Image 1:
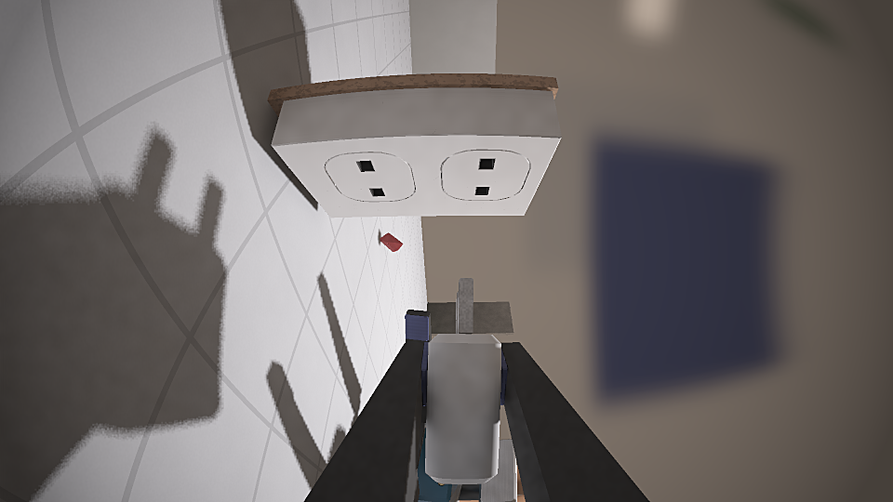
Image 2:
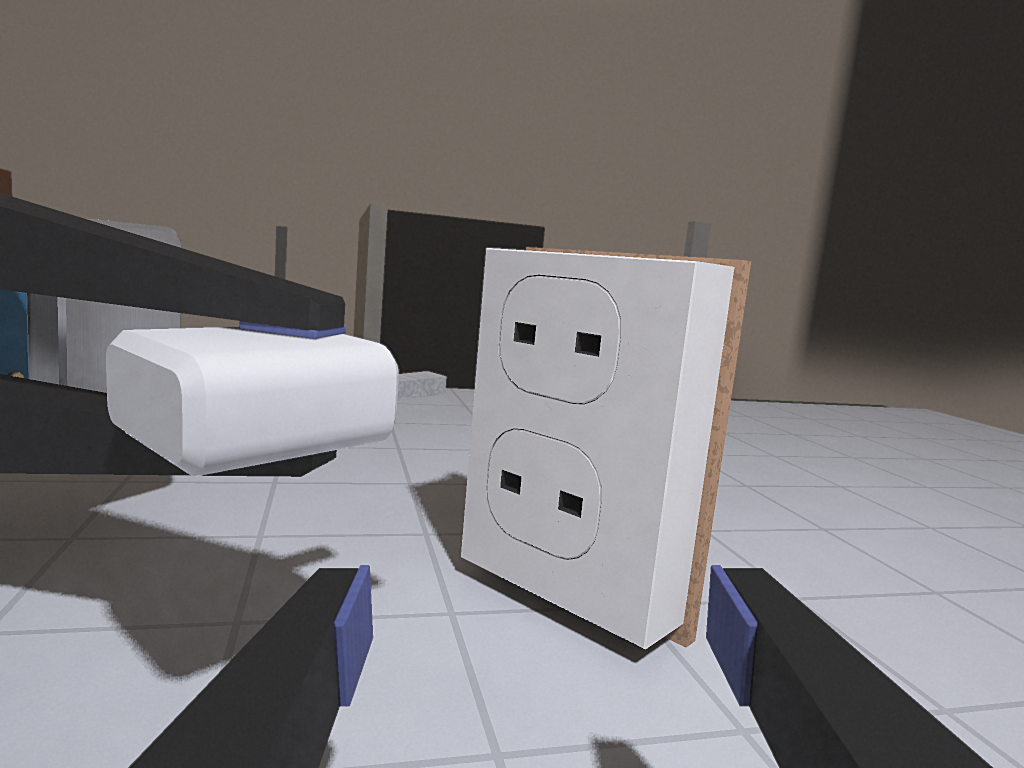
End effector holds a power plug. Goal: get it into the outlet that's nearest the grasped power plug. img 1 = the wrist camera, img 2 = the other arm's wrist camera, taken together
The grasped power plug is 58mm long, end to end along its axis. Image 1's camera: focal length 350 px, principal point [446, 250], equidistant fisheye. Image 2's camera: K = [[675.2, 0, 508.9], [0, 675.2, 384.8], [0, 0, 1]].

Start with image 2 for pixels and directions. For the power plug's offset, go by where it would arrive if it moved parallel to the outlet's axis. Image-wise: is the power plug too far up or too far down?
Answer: Too far down
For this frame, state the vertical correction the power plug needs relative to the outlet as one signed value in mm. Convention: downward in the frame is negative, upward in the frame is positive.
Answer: +7 mm
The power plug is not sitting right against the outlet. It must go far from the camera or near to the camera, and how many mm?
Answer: Near to the camera, by 10 mm.
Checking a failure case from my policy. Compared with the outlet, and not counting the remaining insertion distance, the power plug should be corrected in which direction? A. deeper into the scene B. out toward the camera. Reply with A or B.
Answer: B
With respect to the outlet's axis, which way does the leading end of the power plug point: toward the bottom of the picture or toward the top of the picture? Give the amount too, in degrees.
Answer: 1° up
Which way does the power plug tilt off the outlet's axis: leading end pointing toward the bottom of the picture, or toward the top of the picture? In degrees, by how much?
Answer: 1° up
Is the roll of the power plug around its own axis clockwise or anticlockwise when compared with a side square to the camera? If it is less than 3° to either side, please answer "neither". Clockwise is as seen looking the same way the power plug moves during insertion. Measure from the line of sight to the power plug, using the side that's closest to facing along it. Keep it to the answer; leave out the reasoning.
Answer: clockwise
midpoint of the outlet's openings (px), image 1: [484, 178]
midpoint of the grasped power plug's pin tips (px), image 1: [464, 286]
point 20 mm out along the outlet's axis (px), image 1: [486, 226]
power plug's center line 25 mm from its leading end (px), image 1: [462, 364]
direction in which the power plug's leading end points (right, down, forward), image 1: [0.03, -0.96, 0.28]
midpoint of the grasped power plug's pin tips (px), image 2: [406, 373]
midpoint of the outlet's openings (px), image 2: [555, 338]
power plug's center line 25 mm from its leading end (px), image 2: [312, 382]
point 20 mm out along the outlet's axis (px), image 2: [505, 339]
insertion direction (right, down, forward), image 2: [0.67, -0.07, 0.74]
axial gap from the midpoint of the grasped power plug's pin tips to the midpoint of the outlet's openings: 44 mm
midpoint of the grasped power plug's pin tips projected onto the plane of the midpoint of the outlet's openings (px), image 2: [527, 365]
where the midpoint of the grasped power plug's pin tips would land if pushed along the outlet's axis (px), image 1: [462, 167]
